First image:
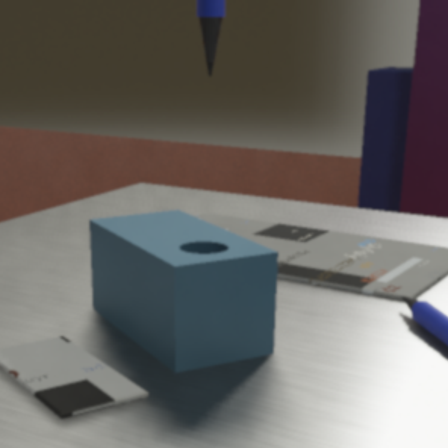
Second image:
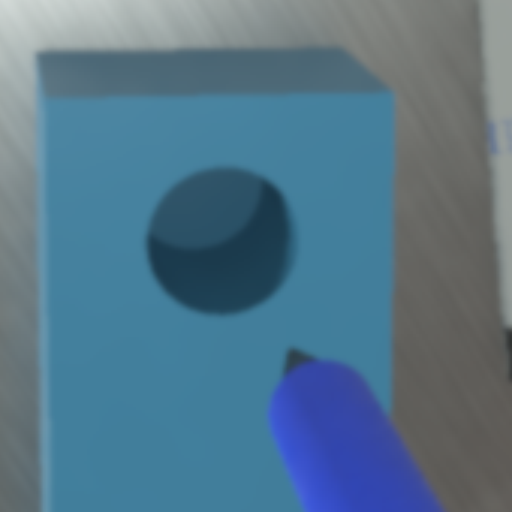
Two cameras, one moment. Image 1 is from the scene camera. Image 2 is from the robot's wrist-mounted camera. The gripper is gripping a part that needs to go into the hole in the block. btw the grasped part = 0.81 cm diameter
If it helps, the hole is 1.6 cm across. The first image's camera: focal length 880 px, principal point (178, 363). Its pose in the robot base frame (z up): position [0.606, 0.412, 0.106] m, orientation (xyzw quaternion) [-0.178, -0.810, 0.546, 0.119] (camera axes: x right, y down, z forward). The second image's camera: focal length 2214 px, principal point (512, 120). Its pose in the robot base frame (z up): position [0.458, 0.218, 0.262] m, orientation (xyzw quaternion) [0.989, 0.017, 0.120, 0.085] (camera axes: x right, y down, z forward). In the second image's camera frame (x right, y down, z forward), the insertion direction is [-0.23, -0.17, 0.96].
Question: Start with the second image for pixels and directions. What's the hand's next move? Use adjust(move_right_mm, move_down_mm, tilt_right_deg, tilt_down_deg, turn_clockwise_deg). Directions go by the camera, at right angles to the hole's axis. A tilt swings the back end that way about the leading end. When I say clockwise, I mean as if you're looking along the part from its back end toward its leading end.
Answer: adjust(0.0, 2.7, 0, 0, 0)
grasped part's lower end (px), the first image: (210, 76)
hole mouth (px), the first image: (203, 247)
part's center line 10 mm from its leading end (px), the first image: (210, 40)
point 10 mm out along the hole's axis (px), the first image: (204, 216)
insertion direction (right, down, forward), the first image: [0.00, 0.93, 0.38]
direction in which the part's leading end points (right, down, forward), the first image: [0.00, 0.93, 0.37]
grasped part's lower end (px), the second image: (292, 352)
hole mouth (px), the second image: (223, 241)
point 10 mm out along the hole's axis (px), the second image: (233, 263)
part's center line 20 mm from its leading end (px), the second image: (329, 426)
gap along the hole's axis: 52 mm
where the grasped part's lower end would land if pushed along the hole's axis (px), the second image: (222, 216)
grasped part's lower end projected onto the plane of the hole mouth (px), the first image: (208, 249)
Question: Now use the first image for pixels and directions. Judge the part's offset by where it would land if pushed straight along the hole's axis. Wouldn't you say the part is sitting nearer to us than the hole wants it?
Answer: Yes
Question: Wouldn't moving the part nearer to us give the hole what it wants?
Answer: No
